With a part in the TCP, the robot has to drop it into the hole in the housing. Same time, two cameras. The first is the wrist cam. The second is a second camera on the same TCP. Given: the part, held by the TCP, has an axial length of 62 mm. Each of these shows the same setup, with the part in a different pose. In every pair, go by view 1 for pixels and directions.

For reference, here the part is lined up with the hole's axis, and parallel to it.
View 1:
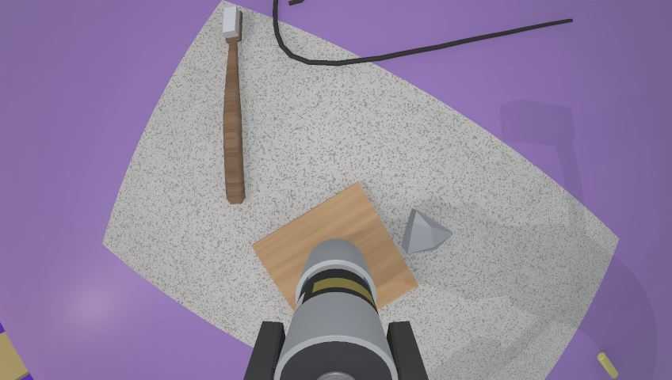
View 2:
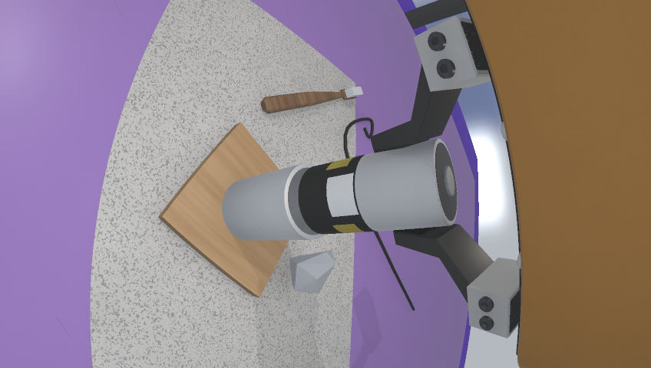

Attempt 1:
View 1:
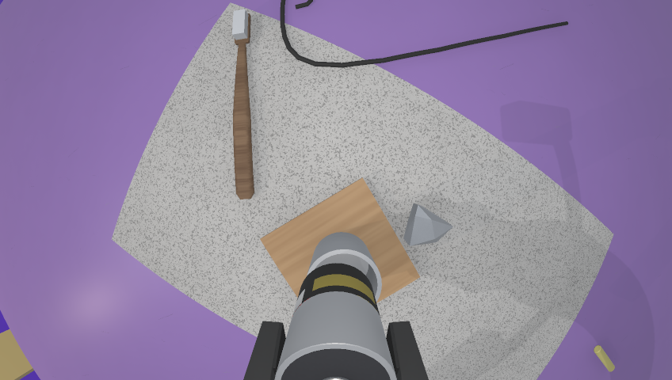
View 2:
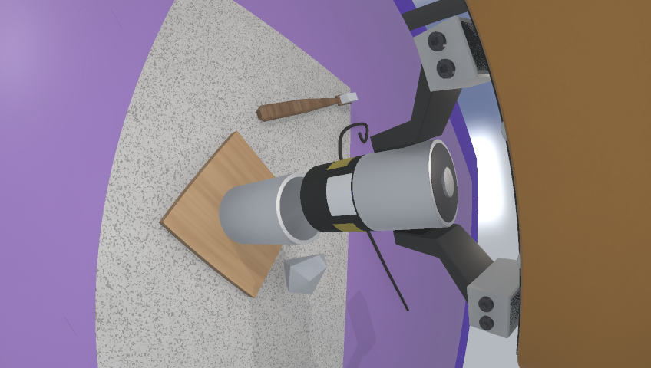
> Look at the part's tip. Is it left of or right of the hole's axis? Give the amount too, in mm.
Left, 4 mm

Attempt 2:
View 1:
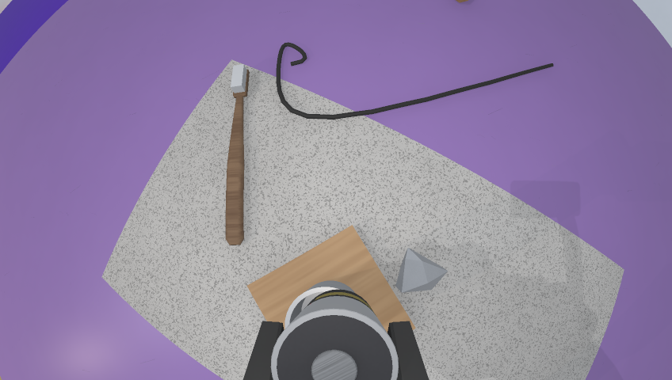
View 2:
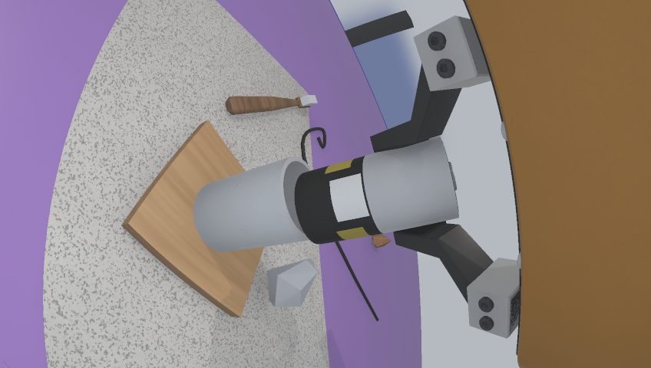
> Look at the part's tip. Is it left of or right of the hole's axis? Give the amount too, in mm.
Right, 6 mm

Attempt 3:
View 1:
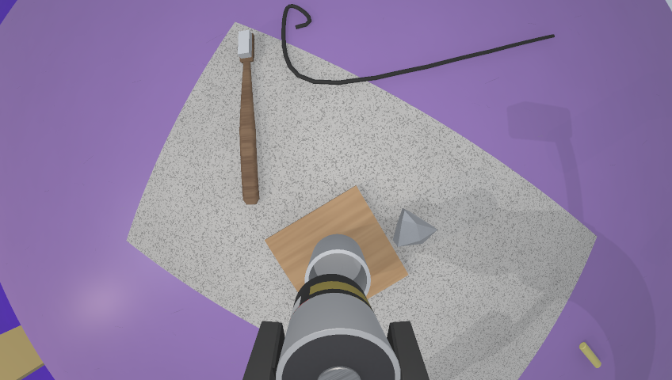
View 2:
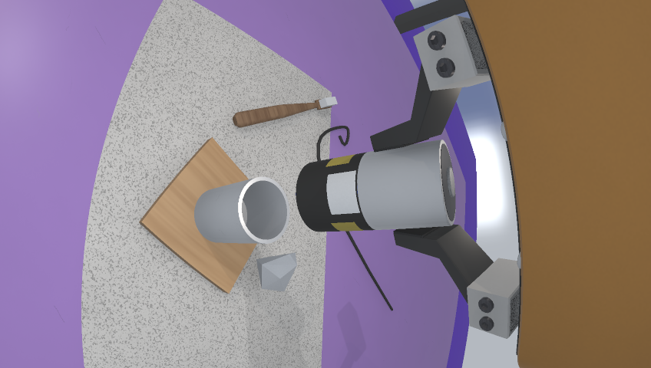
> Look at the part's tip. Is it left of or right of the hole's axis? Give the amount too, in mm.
Left, 3 mm

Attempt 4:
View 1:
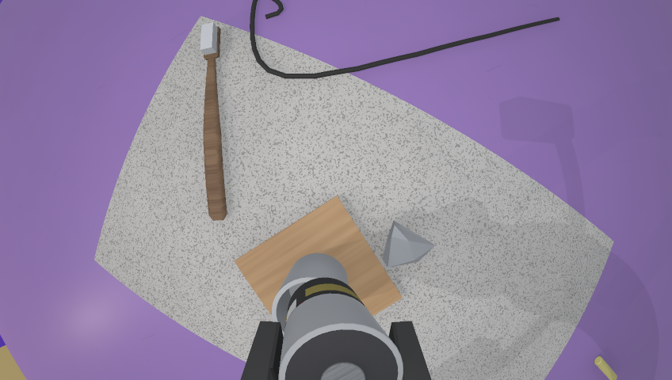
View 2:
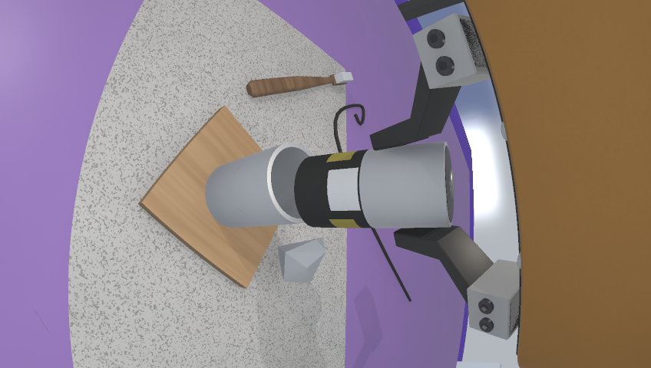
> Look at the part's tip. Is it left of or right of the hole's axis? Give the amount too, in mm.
Right, 6 mm
